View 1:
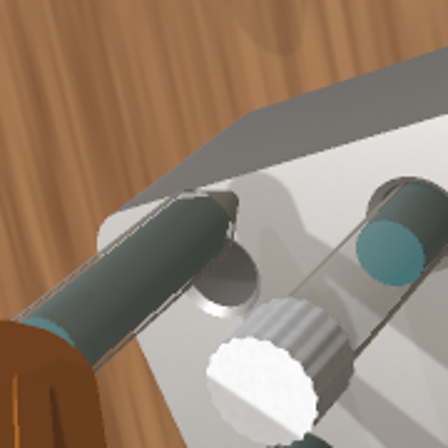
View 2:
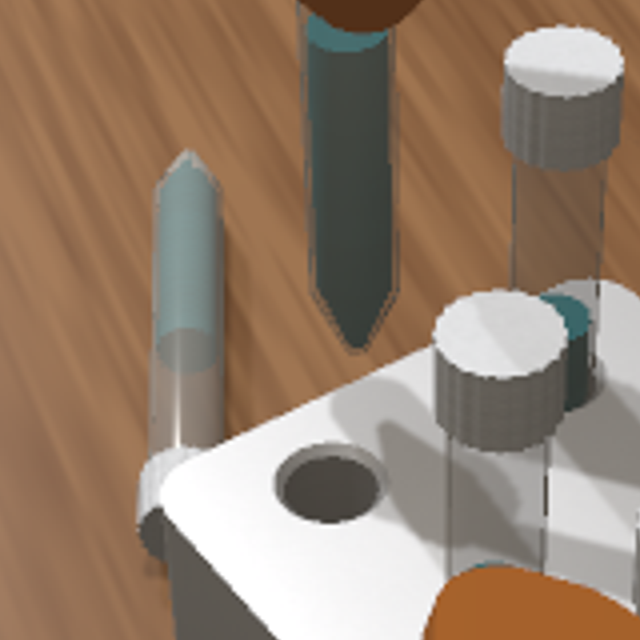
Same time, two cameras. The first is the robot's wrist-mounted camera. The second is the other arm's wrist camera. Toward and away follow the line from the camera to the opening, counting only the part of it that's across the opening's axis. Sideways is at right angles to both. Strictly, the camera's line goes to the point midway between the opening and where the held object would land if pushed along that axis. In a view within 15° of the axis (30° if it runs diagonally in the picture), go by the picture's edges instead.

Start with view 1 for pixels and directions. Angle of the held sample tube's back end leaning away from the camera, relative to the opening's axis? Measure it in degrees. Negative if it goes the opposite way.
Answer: 0

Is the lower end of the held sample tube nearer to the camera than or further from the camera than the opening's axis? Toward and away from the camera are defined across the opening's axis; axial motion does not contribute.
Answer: Nearer

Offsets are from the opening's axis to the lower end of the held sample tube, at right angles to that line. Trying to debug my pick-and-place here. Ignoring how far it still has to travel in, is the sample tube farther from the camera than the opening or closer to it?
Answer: Closer

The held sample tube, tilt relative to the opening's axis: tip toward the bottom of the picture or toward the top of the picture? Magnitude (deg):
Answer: 0 deg

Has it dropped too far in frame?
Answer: No
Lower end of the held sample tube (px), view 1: [230, 199]
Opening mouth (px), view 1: [217, 274]
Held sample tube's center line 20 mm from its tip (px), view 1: [142, 272]
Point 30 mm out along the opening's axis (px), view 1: [87, 391]
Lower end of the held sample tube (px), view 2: [356, 348]
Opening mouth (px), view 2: [331, 482]
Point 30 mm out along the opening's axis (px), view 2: [321, 245]
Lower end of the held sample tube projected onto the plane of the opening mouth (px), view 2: [357, 388]
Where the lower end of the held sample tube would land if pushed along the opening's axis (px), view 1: [251, 182]

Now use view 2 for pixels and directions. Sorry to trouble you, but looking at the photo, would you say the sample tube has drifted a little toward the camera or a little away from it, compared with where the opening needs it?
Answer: away

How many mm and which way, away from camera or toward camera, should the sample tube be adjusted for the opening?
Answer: 13.6 mm toward the camera.
